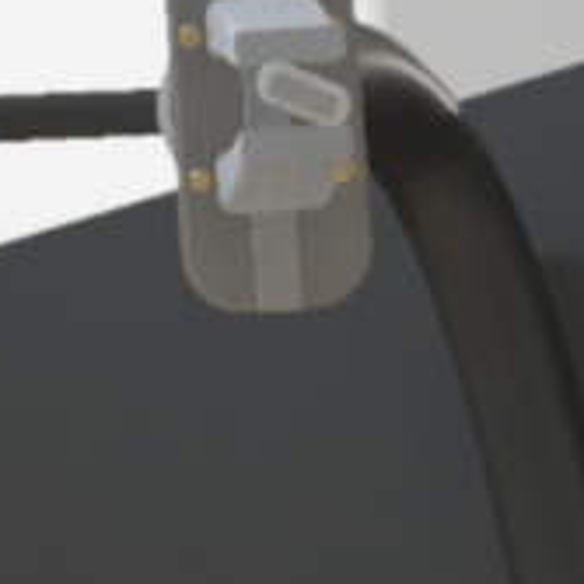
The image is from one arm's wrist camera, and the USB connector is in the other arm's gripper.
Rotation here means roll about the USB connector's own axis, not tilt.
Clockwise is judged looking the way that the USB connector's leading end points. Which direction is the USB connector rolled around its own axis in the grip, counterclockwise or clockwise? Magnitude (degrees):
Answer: Counterclockwise, 26.7°
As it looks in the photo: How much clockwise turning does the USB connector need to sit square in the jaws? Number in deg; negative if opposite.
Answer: -26.7
